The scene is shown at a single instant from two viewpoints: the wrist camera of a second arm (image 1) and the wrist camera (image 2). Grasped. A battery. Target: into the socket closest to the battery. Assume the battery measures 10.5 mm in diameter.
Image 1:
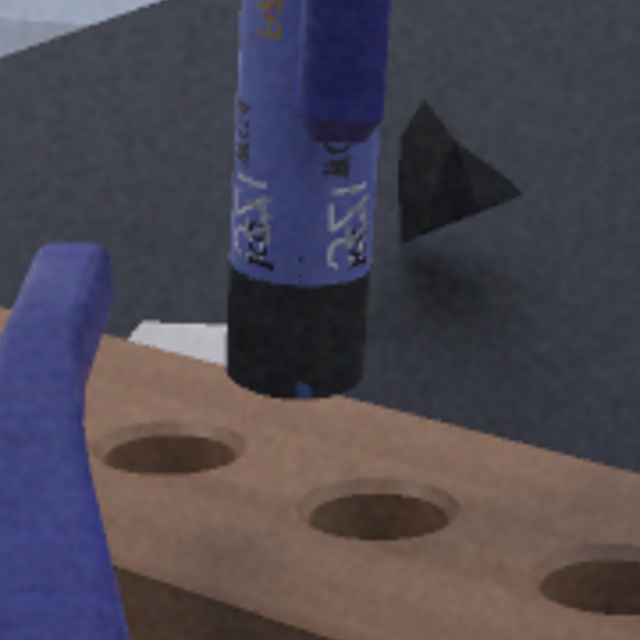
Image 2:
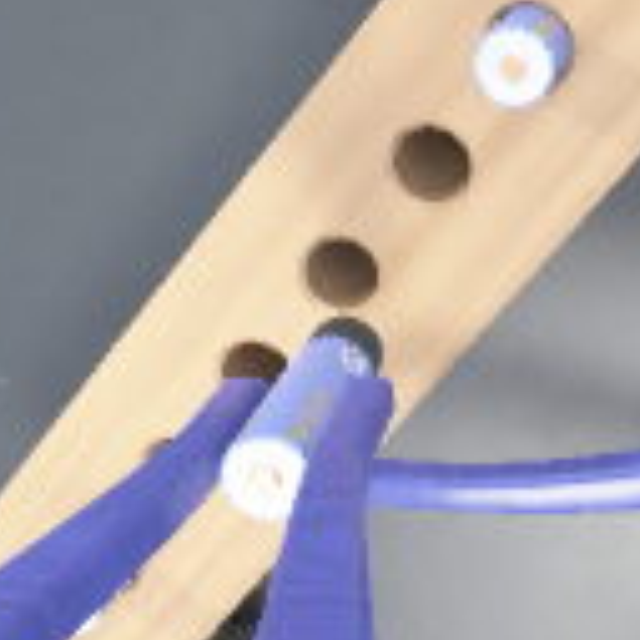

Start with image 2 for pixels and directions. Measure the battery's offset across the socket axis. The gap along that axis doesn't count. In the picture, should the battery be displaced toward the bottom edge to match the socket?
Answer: No
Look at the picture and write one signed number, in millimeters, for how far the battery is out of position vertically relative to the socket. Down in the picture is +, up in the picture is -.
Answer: +6.7 mm
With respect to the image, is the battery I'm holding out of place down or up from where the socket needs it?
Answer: down
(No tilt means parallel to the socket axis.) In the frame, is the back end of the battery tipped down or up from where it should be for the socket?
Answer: up
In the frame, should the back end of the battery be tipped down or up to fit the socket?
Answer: down
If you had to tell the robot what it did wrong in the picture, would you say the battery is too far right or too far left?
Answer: I'd say it's too far right.
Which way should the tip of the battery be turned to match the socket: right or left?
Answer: Right
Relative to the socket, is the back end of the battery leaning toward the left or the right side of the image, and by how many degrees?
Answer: Toward the right side, 4 degrees
